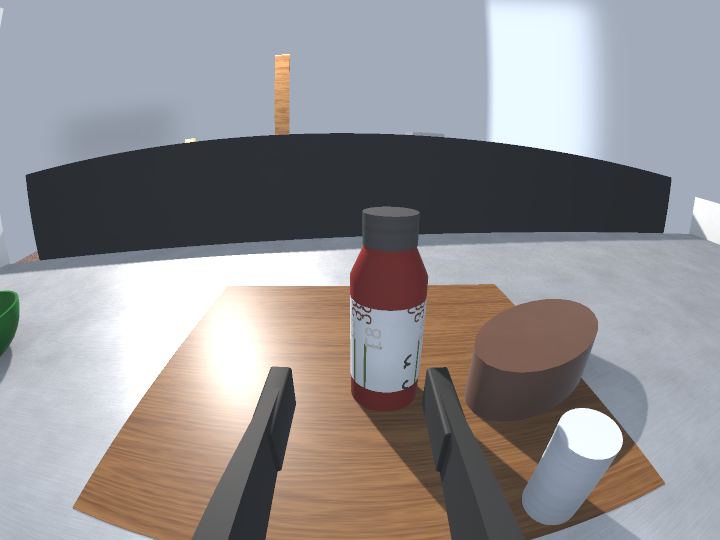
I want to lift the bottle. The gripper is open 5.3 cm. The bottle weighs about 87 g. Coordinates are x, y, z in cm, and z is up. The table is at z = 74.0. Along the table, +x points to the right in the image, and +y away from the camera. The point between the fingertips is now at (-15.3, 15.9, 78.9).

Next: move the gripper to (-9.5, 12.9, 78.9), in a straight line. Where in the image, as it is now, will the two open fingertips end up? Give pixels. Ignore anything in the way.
(451, 441) and (578, 421)

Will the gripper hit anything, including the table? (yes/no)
yes

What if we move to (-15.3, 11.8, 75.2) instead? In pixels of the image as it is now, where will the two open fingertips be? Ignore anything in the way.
(291, 518) and (427, 518)

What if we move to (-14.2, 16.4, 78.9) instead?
(321, 380) and (447, 379)

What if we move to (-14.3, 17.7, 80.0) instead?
(322, 342) and (442, 341)
